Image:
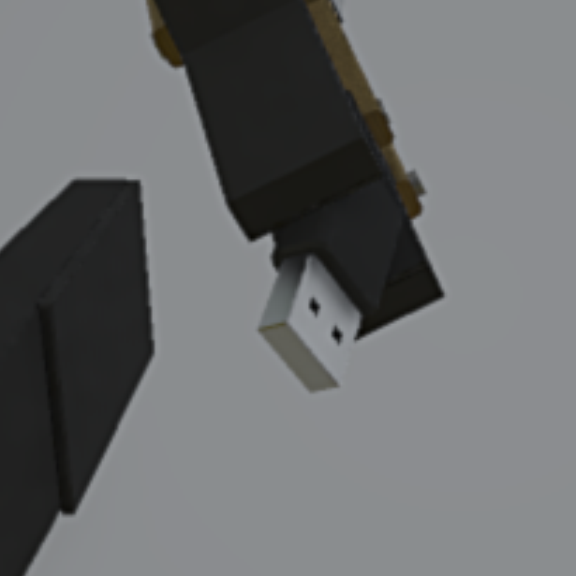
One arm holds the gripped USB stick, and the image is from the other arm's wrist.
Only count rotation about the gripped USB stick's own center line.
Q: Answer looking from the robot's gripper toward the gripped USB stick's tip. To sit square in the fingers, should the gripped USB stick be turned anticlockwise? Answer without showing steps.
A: Yes
